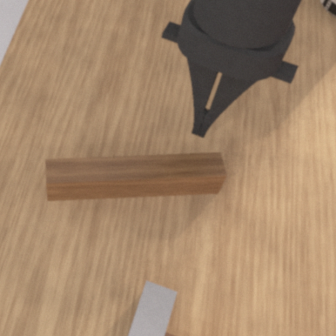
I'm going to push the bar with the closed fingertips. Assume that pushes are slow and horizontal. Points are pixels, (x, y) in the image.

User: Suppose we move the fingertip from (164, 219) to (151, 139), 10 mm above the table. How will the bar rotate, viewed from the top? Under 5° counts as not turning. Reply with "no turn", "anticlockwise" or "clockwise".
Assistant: anticlockwise
